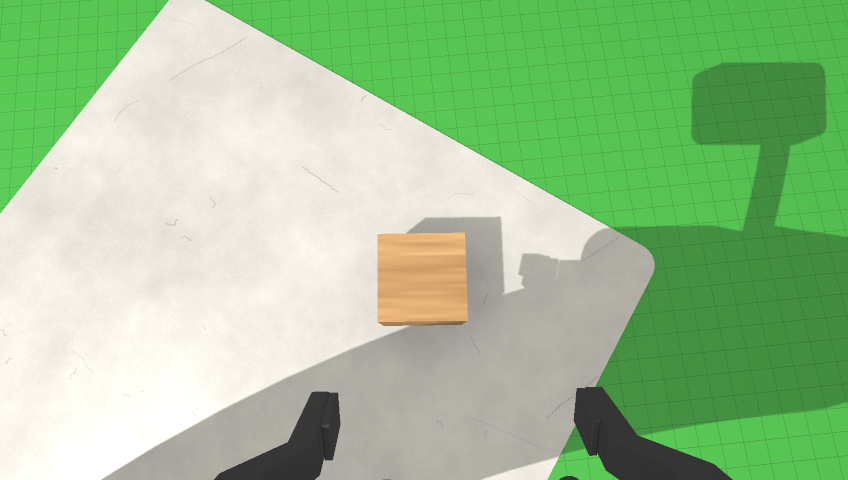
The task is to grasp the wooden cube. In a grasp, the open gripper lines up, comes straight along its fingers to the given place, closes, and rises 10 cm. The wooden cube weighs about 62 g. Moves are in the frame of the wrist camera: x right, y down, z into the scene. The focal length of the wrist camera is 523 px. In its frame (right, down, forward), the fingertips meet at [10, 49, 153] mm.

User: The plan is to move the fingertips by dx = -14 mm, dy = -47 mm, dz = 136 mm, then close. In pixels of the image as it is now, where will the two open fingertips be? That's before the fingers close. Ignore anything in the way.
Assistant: [353, 244] and [478, 242]

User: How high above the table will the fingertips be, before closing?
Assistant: 37 mm

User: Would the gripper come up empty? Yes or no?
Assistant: No
